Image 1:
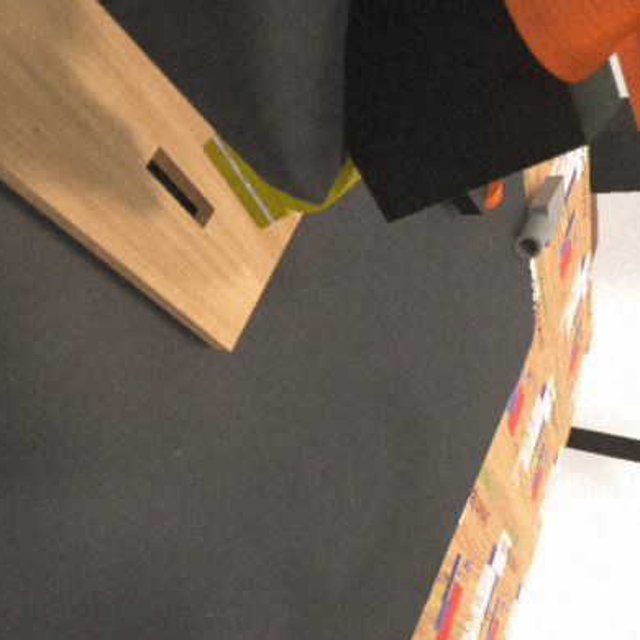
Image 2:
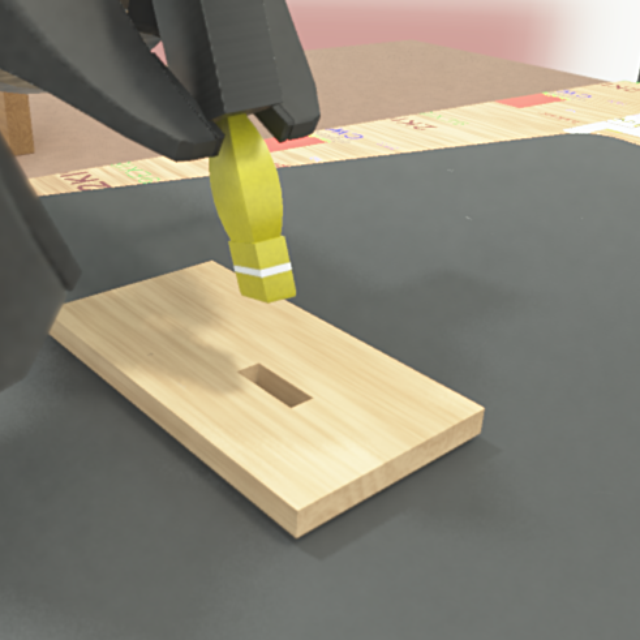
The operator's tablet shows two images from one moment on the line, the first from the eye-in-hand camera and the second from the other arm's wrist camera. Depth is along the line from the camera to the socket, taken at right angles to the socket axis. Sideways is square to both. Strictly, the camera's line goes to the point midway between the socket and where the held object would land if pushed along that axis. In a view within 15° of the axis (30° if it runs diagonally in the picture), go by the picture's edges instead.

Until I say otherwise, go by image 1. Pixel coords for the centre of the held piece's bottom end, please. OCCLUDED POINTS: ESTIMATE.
[241, 183]

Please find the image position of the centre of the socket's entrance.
[182, 190]

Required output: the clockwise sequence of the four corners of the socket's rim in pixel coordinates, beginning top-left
[159, 145], [215, 209], [203, 229], [145, 167]

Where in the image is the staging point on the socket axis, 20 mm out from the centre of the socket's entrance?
[258, 184]

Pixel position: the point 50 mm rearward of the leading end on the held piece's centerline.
[483, 3]

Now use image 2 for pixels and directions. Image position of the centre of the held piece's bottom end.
[267, 295]

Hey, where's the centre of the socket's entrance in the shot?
[274, 384]

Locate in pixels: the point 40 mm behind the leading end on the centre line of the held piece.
[215, 57]

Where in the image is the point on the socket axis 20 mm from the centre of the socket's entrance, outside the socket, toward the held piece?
[277, 284]

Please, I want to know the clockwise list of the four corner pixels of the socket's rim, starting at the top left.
[236, 371], [258, 362], [314, 398], [291, 408]

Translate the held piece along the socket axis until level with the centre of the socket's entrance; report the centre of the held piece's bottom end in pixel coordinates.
[265, 383]

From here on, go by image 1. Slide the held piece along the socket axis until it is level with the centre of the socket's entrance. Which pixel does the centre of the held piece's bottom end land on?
[175, 188]

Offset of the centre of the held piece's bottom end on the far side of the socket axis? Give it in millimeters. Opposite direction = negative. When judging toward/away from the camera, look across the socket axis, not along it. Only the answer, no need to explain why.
-2

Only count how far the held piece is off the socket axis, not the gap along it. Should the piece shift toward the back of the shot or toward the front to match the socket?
Toward the back

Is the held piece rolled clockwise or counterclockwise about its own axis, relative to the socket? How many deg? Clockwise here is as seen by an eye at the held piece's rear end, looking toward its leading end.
Clockwise, 19 degrees

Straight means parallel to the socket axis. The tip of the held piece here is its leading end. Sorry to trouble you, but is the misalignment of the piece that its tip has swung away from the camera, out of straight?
Yes

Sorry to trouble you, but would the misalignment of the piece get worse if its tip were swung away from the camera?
Yes

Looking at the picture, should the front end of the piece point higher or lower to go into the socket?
higher

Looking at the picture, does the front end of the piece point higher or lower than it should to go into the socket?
lower

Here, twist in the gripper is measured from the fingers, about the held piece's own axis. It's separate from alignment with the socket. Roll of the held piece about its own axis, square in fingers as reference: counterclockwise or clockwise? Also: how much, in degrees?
Clockwise, 19 degrees

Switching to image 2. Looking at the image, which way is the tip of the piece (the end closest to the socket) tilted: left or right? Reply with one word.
right

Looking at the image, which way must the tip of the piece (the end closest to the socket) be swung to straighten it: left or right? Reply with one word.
left
